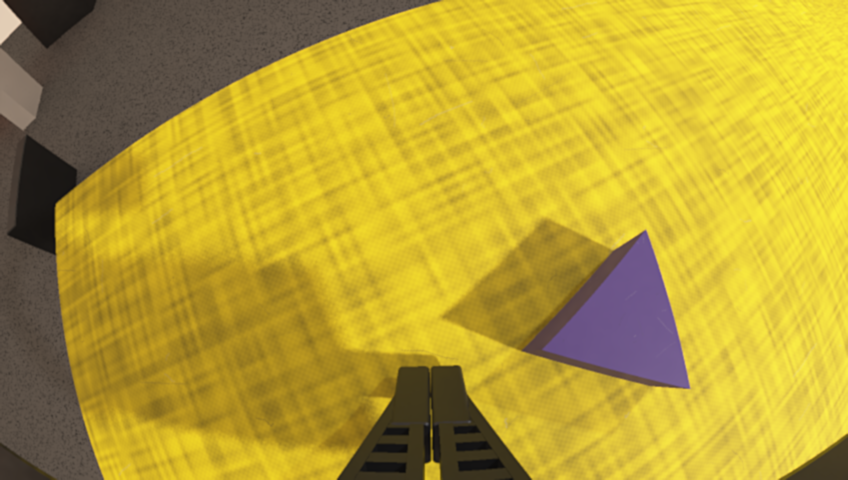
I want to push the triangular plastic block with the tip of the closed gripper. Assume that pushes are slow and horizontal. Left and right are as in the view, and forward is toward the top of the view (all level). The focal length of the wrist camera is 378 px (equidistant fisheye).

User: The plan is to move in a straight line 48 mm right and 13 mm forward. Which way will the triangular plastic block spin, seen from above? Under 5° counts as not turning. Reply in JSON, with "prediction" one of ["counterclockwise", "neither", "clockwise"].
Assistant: {"prediction": "neither"}

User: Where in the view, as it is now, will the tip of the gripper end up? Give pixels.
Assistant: (560, 343)

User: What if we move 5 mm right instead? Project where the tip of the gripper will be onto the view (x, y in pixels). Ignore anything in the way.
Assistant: (443, 383)

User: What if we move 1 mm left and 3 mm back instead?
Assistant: (427, 392)

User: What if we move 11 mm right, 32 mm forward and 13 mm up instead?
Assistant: (462, 287)

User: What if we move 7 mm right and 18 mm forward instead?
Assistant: (450, 333)
